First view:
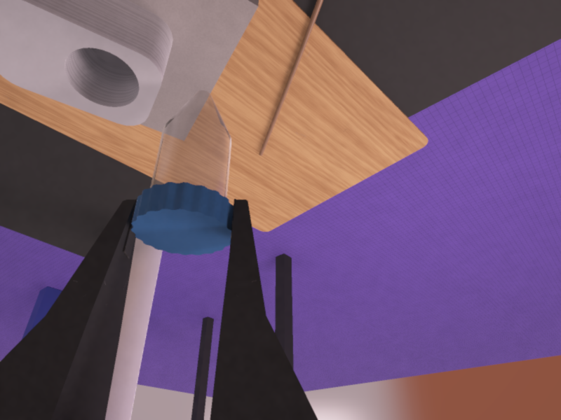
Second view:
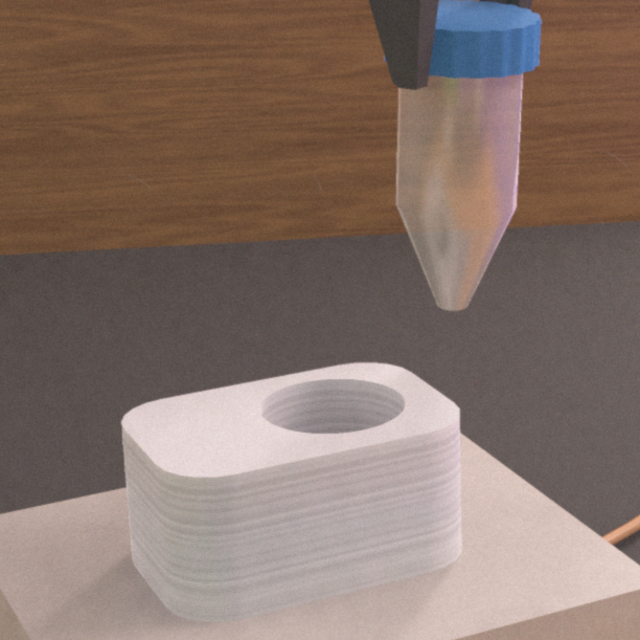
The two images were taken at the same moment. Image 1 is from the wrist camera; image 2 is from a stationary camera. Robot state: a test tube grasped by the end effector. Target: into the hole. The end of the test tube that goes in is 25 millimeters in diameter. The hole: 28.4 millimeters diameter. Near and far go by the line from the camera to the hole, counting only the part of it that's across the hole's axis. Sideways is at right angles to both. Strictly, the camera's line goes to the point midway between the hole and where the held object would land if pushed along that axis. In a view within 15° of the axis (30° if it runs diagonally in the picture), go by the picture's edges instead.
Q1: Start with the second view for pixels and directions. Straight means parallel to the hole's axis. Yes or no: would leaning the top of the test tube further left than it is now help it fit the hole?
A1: yes

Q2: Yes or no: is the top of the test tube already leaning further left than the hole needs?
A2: no

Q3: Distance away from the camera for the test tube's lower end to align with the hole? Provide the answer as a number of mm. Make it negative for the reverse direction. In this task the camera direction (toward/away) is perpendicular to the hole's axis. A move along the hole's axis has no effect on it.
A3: -33.6

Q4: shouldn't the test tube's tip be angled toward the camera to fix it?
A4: yes

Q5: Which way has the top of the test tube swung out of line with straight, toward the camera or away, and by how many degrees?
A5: Toward the camera, 2°
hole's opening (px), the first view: (102,79)
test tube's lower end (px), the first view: (203,96)
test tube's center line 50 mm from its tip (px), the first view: (188,202)
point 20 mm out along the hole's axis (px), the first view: (88,113)
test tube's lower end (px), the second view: (452,305)
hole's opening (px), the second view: (332,405)
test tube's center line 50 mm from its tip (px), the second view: (460,73)
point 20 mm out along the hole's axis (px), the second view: (328,308)
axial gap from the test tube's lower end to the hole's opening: 8.4 mm
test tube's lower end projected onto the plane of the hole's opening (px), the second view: (452,342)
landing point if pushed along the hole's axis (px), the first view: (206,83)

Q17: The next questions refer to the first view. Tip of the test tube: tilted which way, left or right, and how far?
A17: 2° to the left

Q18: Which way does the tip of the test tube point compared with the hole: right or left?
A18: Left
